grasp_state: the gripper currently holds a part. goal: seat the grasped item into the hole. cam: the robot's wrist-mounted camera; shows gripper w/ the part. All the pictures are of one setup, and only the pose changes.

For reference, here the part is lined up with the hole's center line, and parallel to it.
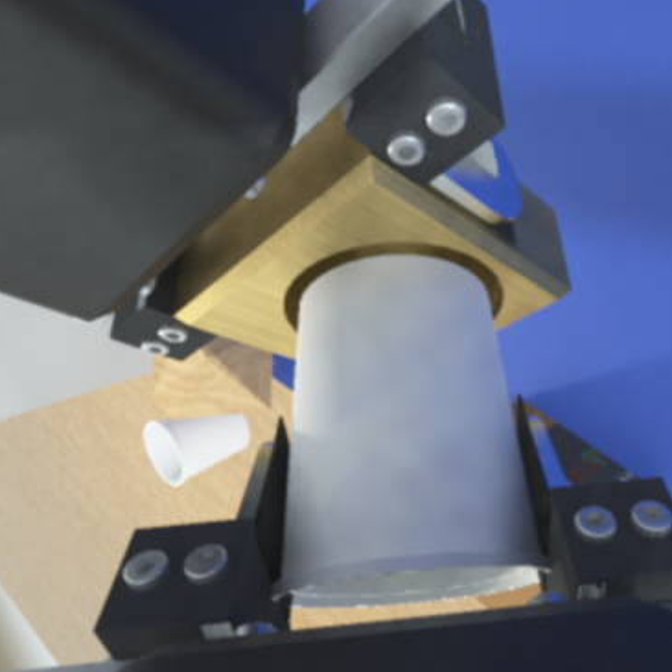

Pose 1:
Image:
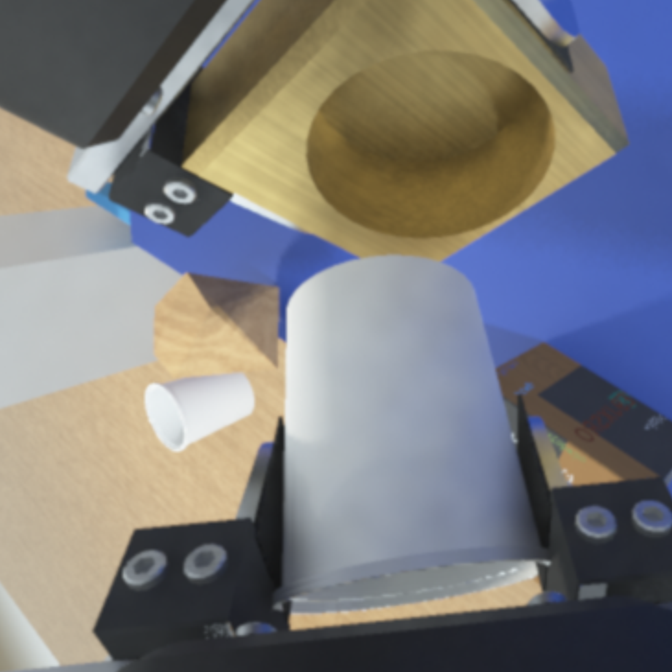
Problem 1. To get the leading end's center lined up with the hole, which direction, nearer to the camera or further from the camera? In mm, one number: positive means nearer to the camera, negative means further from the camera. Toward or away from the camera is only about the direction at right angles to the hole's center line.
+25.1
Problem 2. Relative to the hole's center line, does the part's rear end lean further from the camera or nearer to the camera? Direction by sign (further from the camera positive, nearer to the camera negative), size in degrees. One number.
0
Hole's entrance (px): [432, 161]
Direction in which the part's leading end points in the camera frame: [-0.15, -0.89, 0.43]

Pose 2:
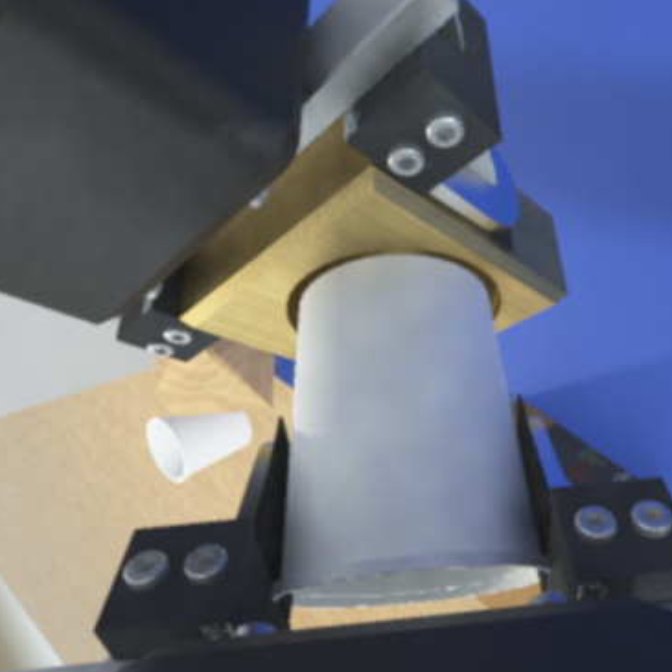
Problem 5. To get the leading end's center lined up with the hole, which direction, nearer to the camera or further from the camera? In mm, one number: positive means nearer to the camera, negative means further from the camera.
-2.9
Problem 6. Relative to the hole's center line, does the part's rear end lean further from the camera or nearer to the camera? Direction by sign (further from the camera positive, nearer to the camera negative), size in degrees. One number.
0
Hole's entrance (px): [395, 313]
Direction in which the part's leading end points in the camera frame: [-0.10, -0.89, 0.44]
